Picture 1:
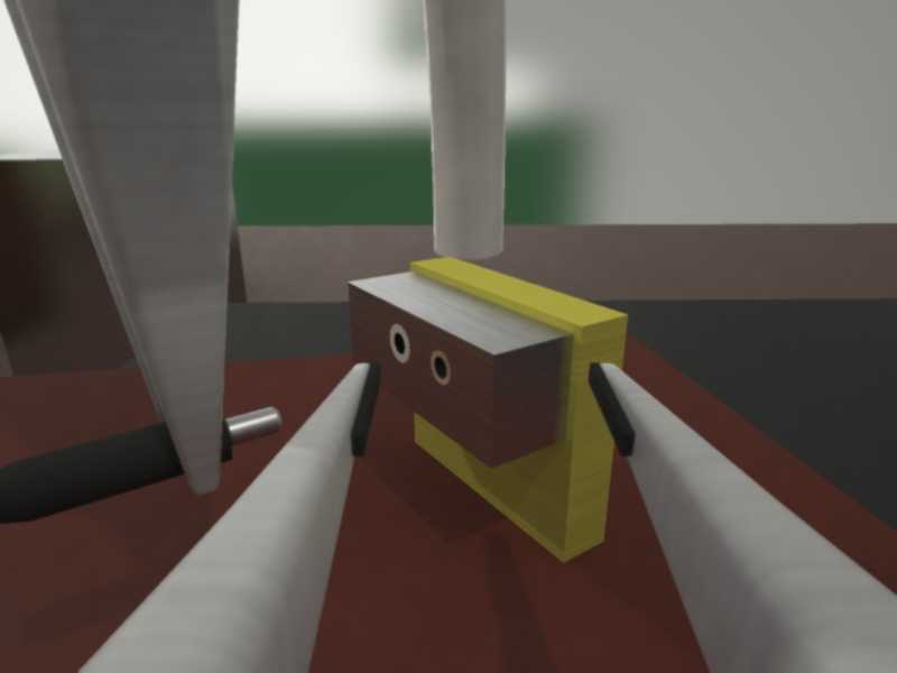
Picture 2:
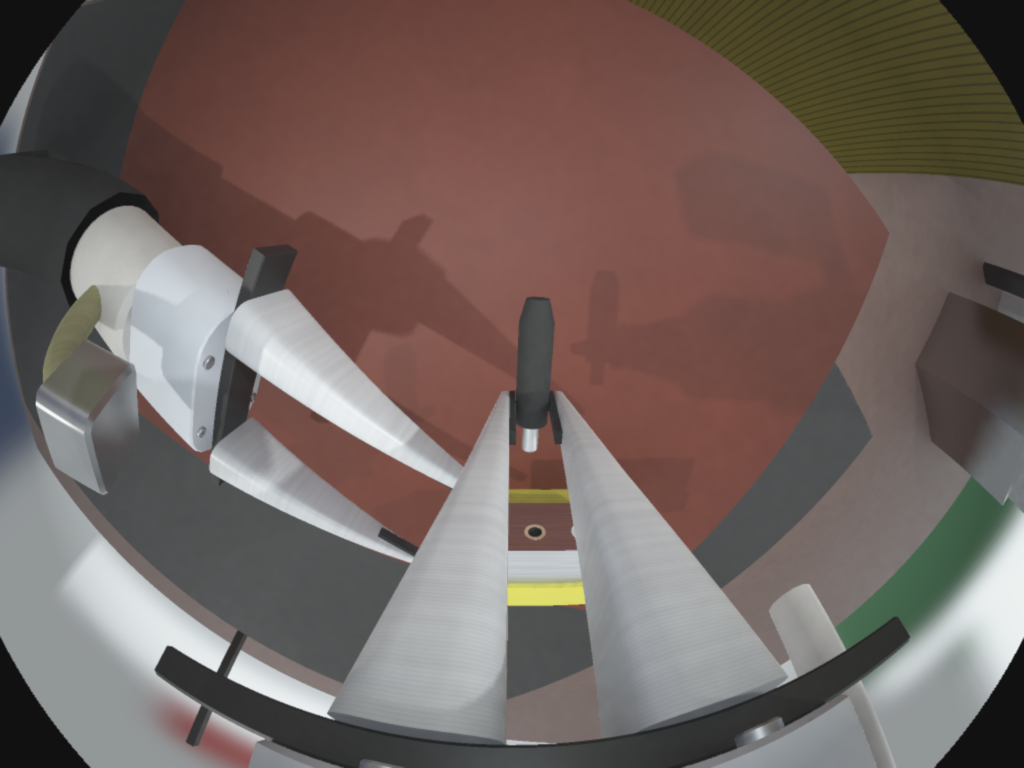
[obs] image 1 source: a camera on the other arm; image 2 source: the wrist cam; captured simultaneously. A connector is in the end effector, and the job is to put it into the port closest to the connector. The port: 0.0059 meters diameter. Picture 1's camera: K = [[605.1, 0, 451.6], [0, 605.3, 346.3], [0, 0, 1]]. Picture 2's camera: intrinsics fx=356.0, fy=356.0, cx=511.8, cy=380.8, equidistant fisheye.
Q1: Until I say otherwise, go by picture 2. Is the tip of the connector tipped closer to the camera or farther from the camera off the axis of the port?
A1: Closer
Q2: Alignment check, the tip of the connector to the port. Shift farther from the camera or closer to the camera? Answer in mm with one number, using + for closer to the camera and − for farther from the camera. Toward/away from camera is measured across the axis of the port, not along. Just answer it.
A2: -0.3
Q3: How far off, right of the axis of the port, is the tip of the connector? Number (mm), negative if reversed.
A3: -3.8
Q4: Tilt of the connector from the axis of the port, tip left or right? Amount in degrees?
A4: Left, 1 degree
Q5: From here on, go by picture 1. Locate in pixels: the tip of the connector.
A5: [279, 418]
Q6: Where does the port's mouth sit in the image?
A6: [440, 367]
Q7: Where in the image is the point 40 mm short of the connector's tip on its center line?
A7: [53, 482]
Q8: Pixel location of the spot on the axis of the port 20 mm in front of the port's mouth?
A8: [368, 386]
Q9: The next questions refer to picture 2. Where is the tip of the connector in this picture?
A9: [529, 449]
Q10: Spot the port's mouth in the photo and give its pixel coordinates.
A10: [535, 532]
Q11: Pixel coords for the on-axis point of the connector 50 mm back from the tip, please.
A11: [537, 302]
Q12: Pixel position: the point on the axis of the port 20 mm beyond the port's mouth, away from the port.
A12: [537, 497]
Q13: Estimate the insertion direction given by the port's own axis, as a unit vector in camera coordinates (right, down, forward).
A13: [-0.01, 0.92, 0.40]
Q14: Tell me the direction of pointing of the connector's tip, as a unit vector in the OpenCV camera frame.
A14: [-0.03, 0.93, 0.38]
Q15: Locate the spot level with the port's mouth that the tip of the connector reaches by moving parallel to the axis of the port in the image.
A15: [525, 532]
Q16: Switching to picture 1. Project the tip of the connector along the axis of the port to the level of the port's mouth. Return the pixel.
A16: [449, 372]
